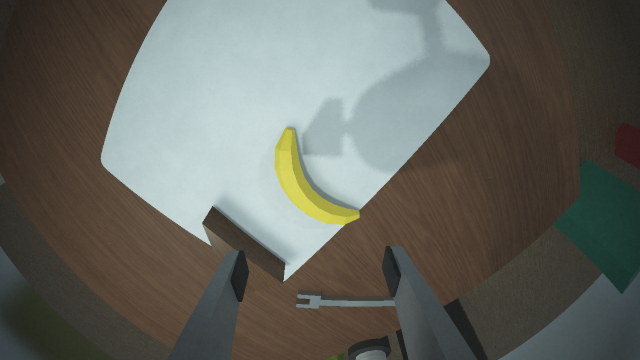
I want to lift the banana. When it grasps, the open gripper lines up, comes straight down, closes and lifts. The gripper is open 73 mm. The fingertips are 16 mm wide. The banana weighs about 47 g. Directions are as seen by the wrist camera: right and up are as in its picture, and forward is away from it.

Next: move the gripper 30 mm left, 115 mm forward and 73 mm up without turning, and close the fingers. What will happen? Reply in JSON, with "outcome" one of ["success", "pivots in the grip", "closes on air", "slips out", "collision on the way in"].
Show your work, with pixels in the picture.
Open fingertips: (250, 149) and (324, 146)
Their height above the table: 8 mm
Way in: clear.
The fingers overlap it by 13 mm from their tips.
Width at the pads: 22 mm
Once gripped, the pads press on it about 5° from head-on.
Weight: about 47 g
Center of mass: (308, 191), 51 mm horizontally from the middle of where it's gripped
The pads can hold that.
Answer: {"outcome": "success"}

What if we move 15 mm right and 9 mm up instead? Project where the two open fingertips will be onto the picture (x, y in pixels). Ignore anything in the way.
(274, 246) and (410, 239)

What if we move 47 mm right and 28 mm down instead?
(334, 310) and (452, 294)
